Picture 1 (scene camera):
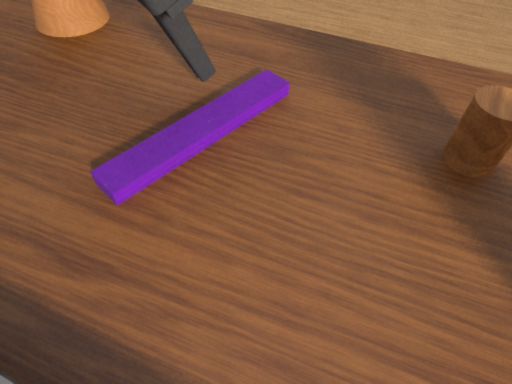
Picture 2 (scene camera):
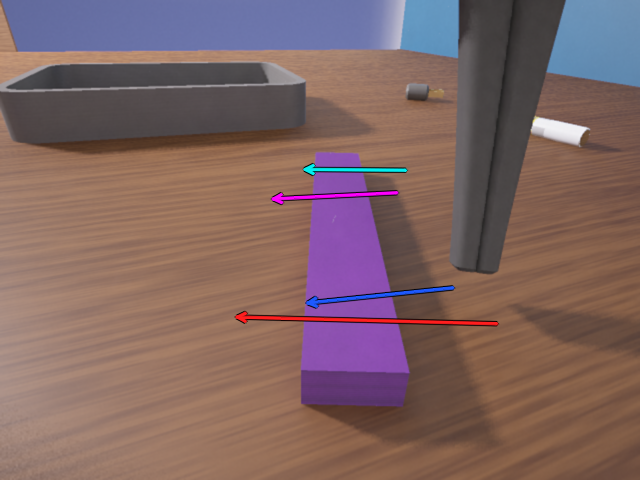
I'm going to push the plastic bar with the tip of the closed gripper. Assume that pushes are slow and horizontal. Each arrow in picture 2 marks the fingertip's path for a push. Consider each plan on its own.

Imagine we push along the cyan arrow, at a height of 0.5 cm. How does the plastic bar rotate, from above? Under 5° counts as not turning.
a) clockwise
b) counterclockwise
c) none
b

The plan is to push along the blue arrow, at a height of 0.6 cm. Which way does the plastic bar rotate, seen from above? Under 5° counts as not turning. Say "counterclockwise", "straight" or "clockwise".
clockwise

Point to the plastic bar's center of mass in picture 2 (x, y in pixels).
[341, 227]

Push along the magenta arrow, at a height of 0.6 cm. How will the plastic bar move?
It slides, and turns counterclockwise by about 30° (seen from above).
